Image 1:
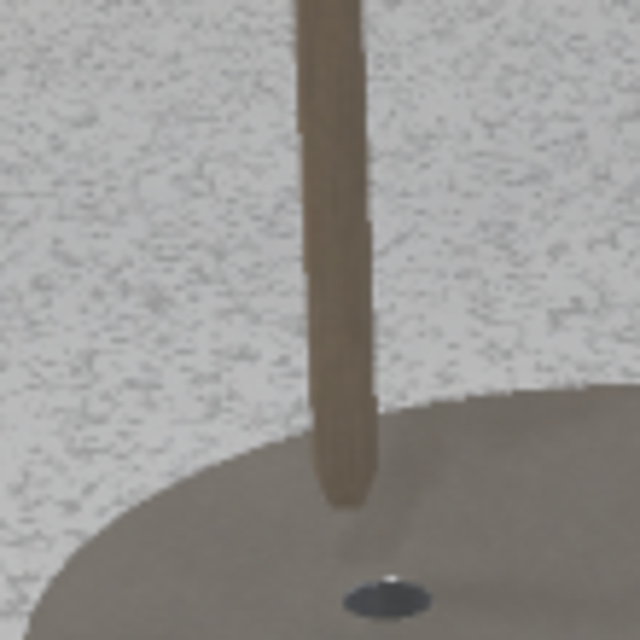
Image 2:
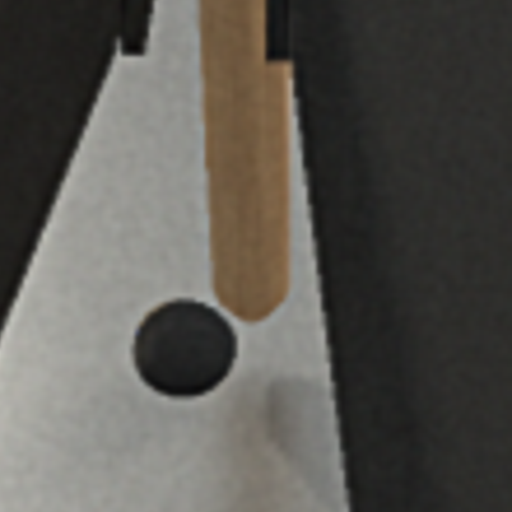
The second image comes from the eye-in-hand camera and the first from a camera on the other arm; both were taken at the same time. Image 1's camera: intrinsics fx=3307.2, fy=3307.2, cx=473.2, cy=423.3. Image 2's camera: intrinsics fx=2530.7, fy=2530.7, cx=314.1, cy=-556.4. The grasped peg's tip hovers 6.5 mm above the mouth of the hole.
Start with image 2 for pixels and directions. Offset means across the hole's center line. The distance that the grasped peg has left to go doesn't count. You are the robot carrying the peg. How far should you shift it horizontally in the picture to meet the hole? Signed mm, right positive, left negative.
-4.5 mm

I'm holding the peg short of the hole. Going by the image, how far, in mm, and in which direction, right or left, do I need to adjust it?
4.5 mm, left
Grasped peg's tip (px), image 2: (252, 302)
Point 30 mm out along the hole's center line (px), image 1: (375, 222)
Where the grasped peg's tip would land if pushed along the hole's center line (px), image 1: (350, 581)
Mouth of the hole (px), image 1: (388, 599)

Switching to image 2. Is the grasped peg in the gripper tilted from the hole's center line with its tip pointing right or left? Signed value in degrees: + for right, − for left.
0
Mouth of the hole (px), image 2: (184, 347)
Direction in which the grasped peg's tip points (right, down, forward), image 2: [0.00, 0.71, 0.70]
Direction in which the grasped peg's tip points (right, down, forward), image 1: [0.02, 0.93, 0.38]
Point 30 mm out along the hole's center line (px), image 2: (167, 107)
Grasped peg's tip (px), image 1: (347, 502)
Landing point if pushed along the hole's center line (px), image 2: (253, 349)
